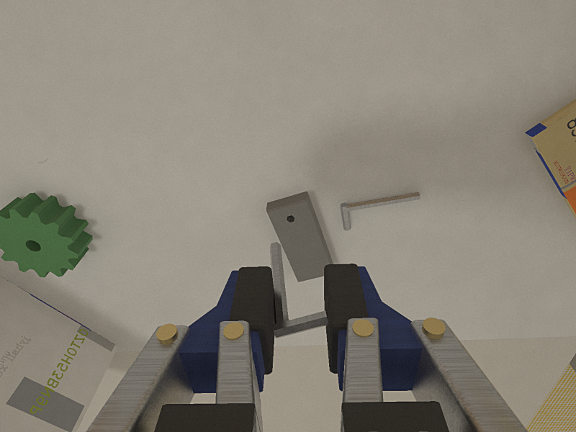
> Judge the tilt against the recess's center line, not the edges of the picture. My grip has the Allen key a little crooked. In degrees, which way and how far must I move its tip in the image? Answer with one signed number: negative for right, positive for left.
-6°

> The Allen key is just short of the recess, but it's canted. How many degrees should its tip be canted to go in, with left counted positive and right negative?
-6°

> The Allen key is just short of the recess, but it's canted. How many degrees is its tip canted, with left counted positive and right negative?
+6°

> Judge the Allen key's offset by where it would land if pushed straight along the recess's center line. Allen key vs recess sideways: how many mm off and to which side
5.6 mm, left

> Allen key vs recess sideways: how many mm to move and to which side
5.6 mm, right

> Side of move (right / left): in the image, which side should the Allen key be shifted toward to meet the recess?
Right

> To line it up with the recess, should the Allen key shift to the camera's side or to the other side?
the other side
